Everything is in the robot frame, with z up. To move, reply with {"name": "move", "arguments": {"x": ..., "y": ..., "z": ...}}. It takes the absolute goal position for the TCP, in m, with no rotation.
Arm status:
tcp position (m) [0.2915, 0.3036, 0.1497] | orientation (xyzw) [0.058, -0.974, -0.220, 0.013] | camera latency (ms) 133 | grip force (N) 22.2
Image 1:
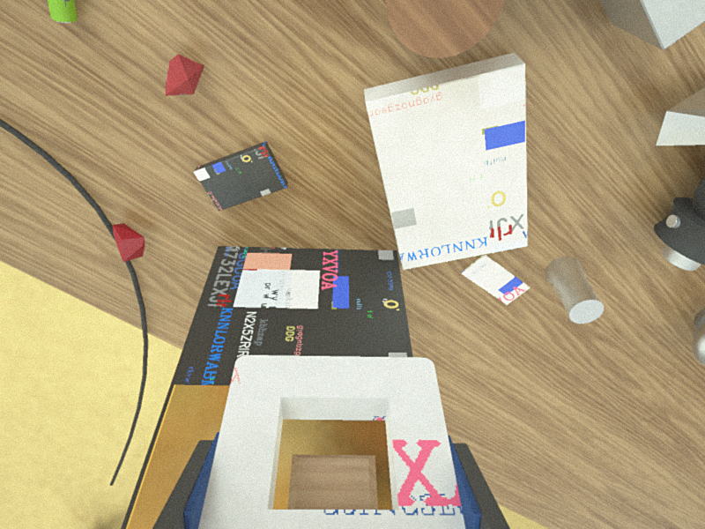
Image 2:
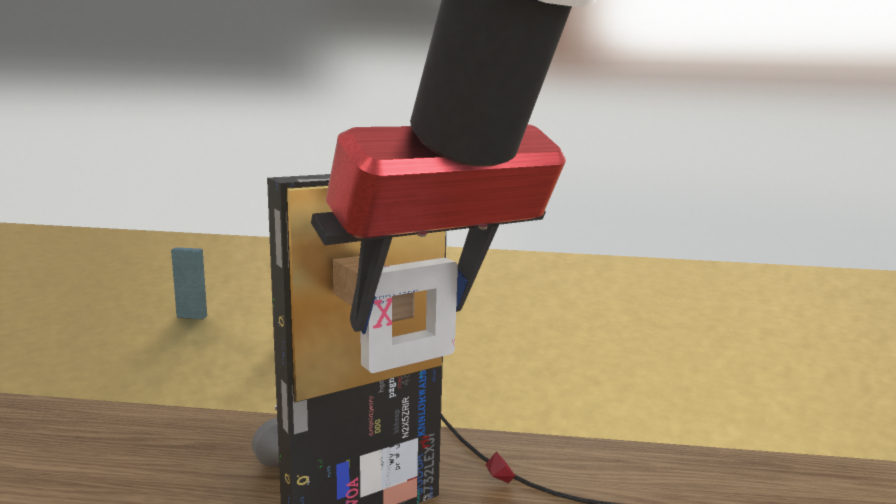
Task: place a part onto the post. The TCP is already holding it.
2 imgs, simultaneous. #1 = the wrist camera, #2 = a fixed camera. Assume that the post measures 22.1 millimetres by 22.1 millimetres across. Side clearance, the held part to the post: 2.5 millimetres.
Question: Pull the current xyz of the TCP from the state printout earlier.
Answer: [0.2915, 0.3036, 0.1497]
